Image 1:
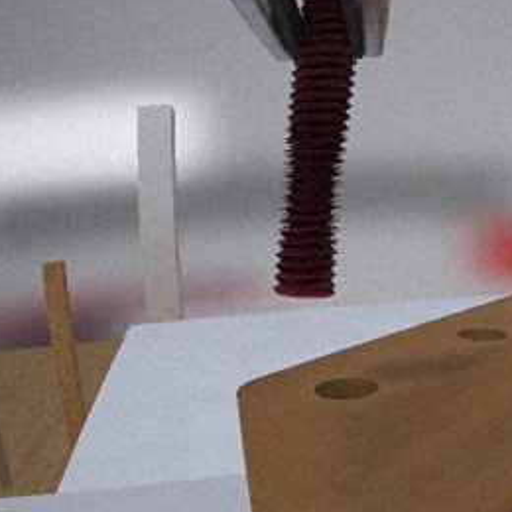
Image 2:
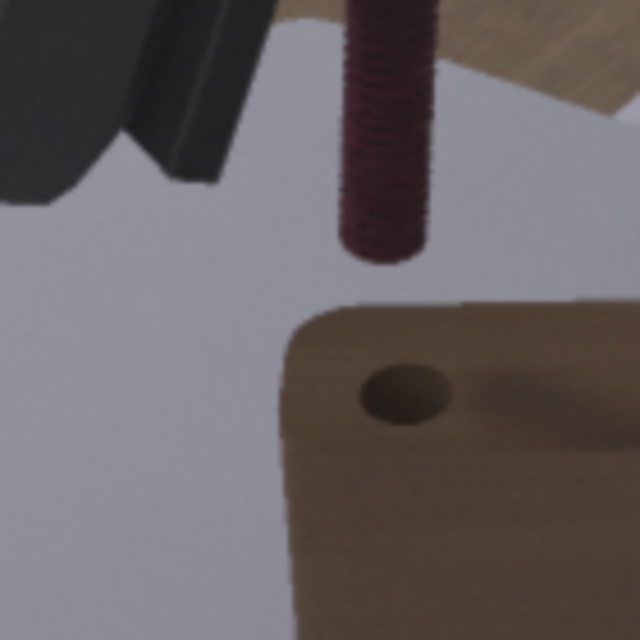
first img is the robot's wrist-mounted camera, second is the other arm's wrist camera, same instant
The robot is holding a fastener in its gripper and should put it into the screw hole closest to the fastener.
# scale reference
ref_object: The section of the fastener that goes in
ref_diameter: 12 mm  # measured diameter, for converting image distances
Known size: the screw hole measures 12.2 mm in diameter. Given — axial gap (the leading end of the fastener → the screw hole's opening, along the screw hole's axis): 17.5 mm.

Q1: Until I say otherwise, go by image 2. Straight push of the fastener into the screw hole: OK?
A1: No. Tilt the fastener's top 5° to the left and 3° further from the camera, pivoting on its lower end. Shift the fastener 2 mm to the right and 8 mm nearer to the camera. Then push it straight in.
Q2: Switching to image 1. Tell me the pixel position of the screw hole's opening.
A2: (346, 388)
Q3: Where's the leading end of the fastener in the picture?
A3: (304, 293)
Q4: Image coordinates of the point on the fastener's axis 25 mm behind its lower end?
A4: (314, 157)
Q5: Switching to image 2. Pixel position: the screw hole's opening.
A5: (406, 393)
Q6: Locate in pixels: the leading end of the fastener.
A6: (382, 238)
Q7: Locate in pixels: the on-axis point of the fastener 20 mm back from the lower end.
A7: (388, 104)
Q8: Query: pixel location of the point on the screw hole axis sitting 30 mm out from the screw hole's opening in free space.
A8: (393, 186)
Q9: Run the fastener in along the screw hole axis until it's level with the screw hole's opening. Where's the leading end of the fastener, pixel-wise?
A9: (390, 355)
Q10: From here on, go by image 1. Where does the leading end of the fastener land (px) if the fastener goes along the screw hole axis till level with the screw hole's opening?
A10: (309, 383)
